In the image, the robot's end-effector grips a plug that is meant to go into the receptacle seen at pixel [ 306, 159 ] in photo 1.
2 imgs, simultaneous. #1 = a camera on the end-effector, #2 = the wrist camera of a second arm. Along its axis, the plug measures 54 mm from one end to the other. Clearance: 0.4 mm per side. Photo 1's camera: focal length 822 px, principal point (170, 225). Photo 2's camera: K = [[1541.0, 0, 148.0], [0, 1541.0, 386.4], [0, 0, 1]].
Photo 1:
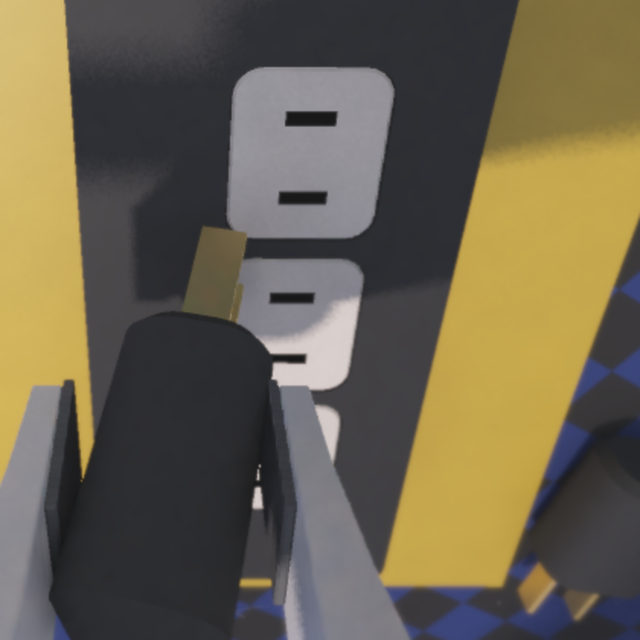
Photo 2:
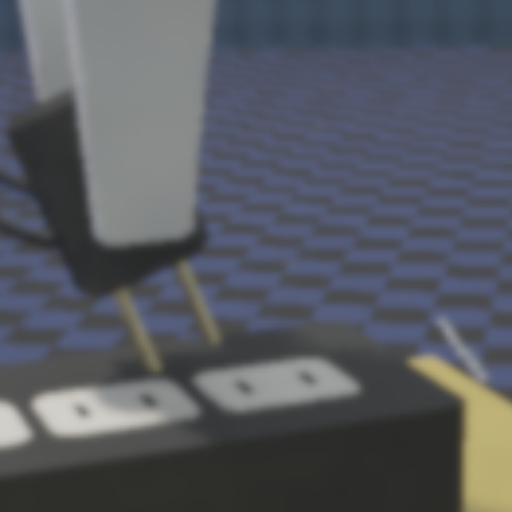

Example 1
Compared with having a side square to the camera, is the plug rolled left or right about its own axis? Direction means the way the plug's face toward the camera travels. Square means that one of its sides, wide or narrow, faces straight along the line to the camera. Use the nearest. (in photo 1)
Left
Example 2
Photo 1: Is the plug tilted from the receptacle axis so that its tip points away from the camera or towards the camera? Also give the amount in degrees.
Towards, 16°
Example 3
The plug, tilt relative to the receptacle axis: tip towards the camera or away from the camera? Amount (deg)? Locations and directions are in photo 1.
Towards, 16°
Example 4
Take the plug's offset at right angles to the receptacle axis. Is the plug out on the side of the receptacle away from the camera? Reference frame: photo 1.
Yes
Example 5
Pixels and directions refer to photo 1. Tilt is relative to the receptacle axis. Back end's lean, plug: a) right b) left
b
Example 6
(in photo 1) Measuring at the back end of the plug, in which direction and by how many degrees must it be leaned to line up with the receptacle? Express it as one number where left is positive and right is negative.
-16°
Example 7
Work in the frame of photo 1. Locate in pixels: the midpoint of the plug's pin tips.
(224, 257)
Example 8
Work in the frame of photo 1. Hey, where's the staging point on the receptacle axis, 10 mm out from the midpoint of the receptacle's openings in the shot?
(317, 195)
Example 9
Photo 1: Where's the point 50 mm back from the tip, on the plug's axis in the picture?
(145, 614)
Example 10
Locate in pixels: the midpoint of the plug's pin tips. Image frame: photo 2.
(183, 356)
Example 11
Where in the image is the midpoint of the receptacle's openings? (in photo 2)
(275, 382)
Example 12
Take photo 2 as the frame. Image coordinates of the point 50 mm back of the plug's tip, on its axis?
(75, 112)
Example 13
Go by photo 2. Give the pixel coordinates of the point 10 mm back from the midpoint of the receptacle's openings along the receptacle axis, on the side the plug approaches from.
(275, 331)
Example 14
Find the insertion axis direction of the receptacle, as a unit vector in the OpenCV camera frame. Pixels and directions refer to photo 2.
[0.04, 0.94, 0.33]
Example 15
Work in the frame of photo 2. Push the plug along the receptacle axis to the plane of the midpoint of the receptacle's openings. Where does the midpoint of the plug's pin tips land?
(184, 375)
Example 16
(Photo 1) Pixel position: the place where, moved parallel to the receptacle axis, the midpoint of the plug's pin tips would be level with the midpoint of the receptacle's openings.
(223, 243)
